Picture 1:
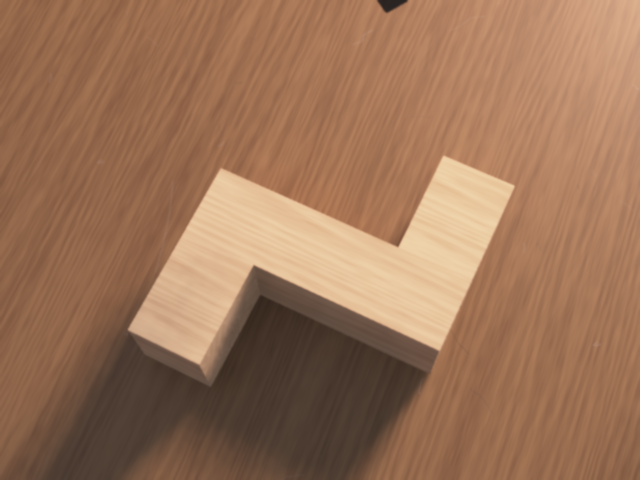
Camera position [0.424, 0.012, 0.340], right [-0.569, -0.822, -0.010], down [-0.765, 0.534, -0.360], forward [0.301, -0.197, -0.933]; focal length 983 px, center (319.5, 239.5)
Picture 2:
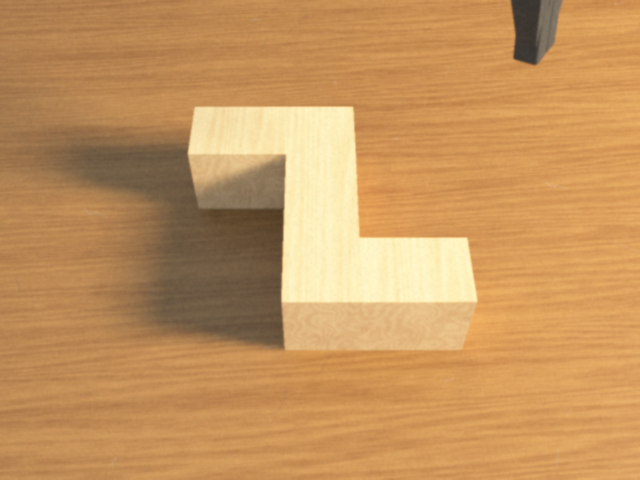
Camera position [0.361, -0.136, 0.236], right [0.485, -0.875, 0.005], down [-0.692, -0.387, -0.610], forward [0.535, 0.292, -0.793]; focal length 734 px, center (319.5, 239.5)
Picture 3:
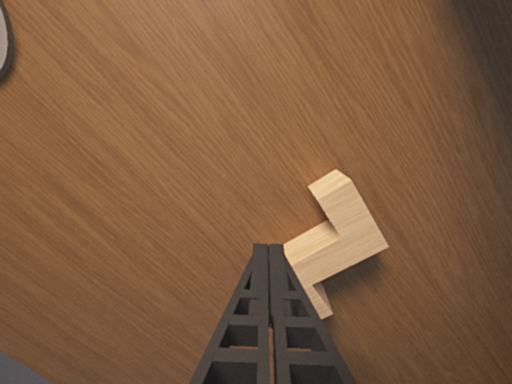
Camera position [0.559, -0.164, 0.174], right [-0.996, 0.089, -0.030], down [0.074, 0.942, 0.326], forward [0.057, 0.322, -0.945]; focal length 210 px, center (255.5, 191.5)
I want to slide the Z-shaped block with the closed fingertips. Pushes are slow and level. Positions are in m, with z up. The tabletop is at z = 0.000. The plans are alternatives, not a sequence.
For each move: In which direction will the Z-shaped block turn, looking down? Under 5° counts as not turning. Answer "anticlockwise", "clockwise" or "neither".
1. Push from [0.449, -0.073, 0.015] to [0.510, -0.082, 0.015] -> anticlockwise
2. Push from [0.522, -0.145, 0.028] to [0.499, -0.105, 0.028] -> clockwise
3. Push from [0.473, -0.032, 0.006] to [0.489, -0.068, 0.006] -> anticlockwise
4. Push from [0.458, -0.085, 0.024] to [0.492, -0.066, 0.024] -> neither
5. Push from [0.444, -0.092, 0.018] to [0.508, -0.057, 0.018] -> neither
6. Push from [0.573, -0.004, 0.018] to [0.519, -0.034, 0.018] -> anticlockwise
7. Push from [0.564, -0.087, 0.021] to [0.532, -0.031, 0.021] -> anticlockwise
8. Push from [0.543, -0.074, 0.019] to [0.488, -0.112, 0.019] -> clockwise
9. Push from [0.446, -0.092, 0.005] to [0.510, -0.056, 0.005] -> neither
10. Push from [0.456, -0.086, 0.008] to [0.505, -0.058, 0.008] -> neither
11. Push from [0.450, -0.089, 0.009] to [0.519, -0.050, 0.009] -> neither
